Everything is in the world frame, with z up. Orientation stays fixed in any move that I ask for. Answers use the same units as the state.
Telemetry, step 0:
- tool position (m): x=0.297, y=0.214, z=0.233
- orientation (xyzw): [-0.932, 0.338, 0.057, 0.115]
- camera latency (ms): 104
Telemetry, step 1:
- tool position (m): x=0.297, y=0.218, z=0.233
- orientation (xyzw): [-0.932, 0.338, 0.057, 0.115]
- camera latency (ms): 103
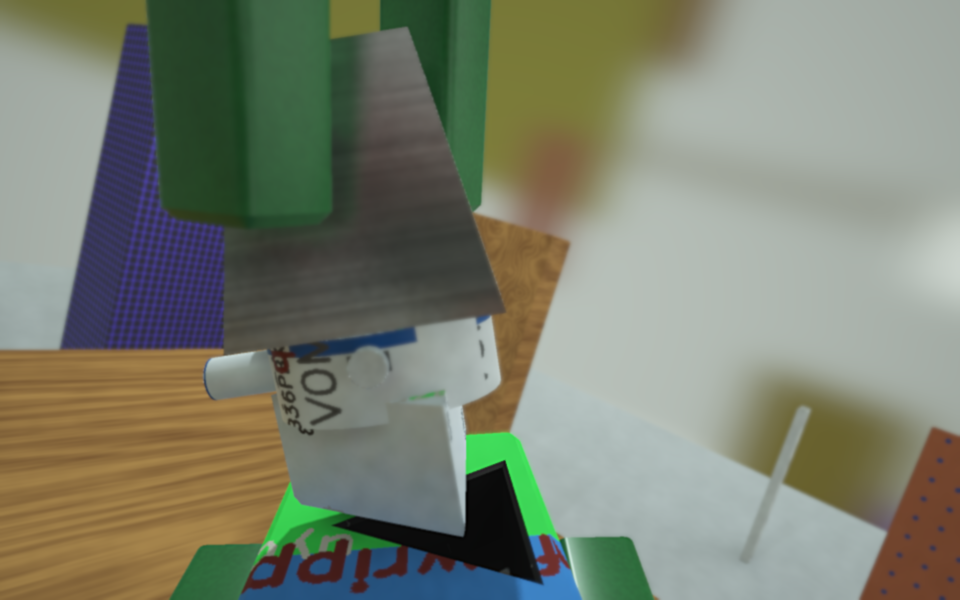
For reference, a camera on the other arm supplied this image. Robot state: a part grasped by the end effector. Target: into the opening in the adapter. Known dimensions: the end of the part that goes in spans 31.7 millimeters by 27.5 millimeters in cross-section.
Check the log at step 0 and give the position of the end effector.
x=0.297, y=0.214, z=0.233

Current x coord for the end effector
0.297
